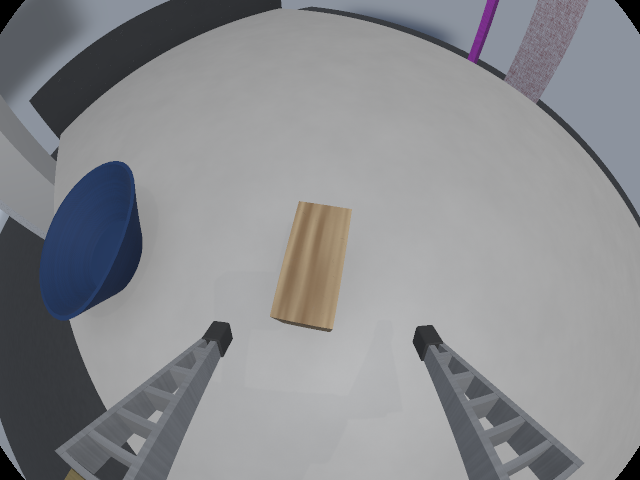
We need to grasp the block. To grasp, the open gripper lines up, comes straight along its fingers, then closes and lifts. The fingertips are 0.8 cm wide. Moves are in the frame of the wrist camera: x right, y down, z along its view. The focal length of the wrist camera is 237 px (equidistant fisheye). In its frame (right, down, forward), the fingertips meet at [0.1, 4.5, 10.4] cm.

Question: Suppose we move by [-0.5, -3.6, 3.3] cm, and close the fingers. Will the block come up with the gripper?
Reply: Yes.
